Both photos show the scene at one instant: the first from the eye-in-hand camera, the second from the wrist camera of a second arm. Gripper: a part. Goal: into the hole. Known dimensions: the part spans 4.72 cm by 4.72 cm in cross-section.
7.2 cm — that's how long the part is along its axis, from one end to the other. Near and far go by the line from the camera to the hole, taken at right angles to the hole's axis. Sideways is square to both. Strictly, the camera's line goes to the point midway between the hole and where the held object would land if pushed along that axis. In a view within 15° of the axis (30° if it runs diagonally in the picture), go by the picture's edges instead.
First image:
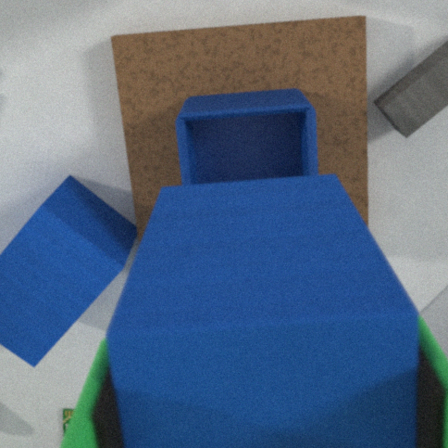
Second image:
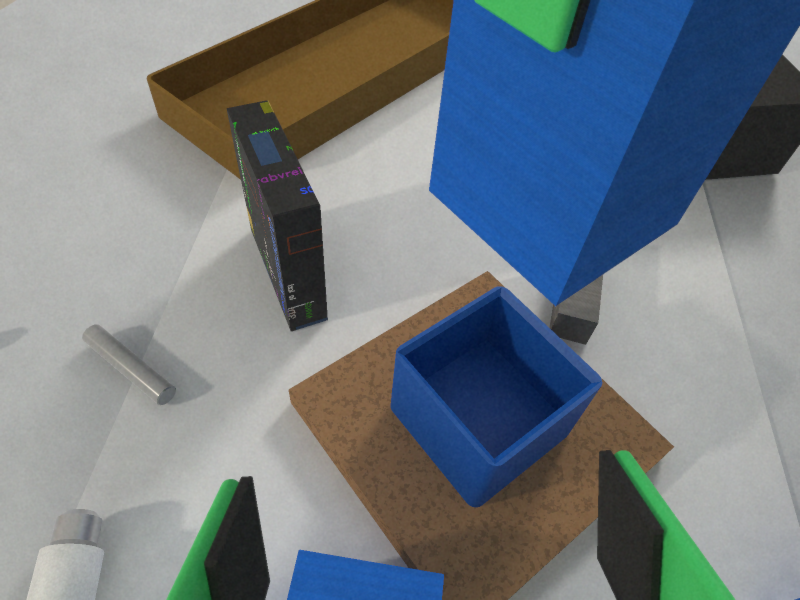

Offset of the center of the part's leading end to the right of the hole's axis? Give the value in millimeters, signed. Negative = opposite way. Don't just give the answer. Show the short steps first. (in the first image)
Tip at (254, 259), hole at (249, 176)
Gap along the axis ≈ 83.0 mm
Pushed straight in, it lands at (246, 174)
Its miss has a component of 2.7 px to the left
Scale that way ≈ 2.35 px/mm
Offset = 2.7 / 2.35 = 1.1 mm
Answer: -1.1
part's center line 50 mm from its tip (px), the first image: (263, 369)
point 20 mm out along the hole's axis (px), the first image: (251, 191)
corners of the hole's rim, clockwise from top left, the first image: (183, 122), (307, 112), (311, 227), (196, 235)
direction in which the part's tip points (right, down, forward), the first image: [-0.01, -0.28, 0.96]
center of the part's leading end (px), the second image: (552, 208)
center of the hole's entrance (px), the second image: (498, 366)
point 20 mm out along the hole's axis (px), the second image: (509, 337)
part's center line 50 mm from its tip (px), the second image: (617, 28)
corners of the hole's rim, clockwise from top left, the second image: (404, 353), (501, 292), (593, 380), (495, 456)
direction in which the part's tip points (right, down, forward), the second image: [-0.06, 0.60, 0.80]
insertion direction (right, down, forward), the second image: [-0.06, 0.60, 0.80]
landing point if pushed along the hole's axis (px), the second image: (494, 366)
